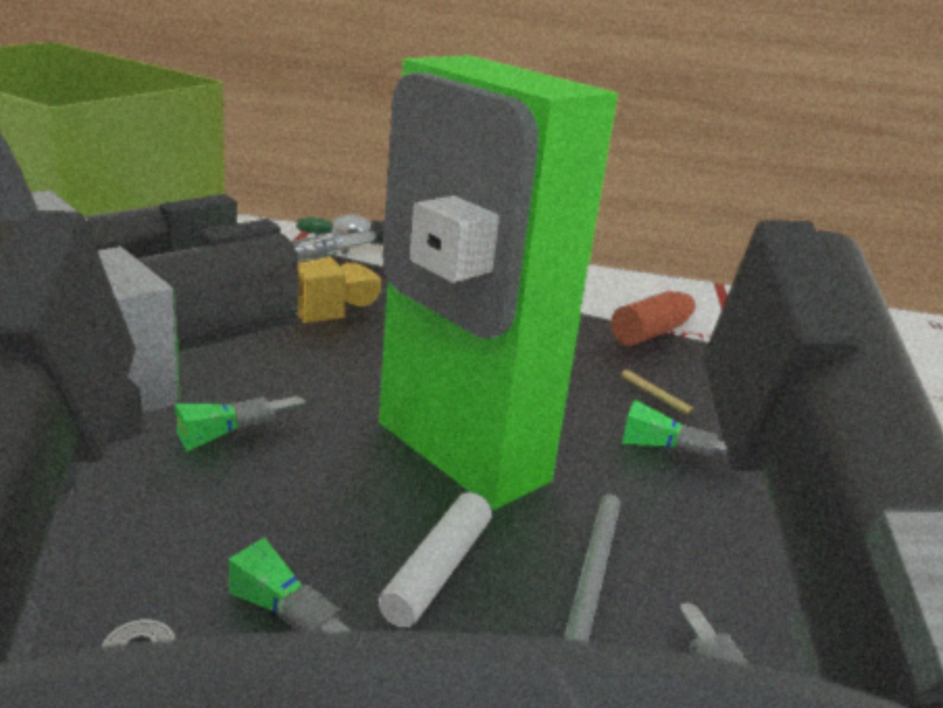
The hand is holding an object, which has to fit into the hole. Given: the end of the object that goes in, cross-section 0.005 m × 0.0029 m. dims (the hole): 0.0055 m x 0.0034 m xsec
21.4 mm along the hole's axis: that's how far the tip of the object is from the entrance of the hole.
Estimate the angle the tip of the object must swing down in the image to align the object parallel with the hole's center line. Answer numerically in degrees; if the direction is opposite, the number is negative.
0.0
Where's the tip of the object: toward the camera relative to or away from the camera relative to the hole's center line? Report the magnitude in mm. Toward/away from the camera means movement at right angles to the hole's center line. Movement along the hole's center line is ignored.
2.4 mm toward
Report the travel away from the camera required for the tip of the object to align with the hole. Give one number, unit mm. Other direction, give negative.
+2.4
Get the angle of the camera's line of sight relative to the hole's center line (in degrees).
50.8
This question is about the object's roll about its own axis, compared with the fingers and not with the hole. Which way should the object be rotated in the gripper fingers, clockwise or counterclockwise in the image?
Clockwise
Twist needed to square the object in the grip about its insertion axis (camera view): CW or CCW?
CW
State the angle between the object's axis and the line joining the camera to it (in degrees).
54.7
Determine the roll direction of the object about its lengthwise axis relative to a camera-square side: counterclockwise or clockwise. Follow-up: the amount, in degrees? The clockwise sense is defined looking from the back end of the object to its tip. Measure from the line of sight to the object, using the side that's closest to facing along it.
Can't tell exactly from this view: somewhere between 5.0° clockwise and 37.0° counterclockwise. I'd look again from closer, or from another side.
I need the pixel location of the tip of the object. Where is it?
(372, 236)
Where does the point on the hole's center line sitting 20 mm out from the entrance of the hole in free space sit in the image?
(375, 255)
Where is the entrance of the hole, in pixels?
(434, 242)
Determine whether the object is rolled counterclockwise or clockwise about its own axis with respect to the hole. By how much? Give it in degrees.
Unclear from this view: somewhere between 0.0° and 42.0° counterclockwise. I'd look again from closer, or from another side.
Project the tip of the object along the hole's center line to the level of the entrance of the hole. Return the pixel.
(435, 223)
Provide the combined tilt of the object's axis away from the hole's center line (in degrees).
0.0
